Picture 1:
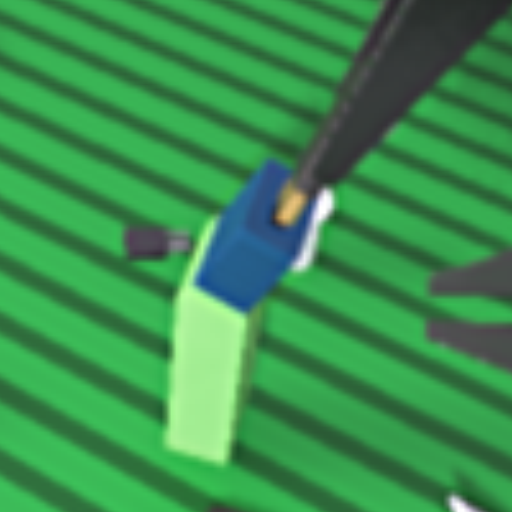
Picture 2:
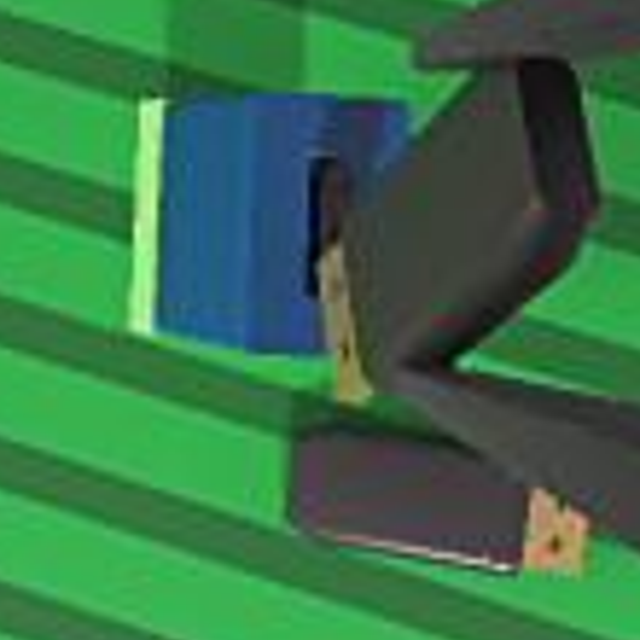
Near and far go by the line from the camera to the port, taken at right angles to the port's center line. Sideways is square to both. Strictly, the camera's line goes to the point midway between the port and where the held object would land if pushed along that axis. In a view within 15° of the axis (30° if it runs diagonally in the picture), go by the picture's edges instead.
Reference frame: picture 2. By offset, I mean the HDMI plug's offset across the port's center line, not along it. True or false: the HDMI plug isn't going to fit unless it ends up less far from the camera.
False
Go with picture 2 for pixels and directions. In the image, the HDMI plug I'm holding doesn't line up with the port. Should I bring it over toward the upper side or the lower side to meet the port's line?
upper
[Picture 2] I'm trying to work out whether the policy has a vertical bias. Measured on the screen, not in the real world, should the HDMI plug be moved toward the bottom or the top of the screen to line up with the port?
Top
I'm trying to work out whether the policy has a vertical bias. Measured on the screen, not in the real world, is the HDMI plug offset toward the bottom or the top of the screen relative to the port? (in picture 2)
Bottom
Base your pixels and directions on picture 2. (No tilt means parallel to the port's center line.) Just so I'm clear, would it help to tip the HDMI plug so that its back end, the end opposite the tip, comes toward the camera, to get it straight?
No
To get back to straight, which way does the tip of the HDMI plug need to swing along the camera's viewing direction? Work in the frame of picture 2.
Toward the camera
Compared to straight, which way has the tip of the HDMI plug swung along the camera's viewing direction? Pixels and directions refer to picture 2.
Away from the camera
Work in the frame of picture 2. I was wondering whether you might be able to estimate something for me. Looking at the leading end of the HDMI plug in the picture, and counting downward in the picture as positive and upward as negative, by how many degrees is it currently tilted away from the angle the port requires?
+24°
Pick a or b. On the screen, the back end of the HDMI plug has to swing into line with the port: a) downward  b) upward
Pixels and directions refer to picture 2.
a
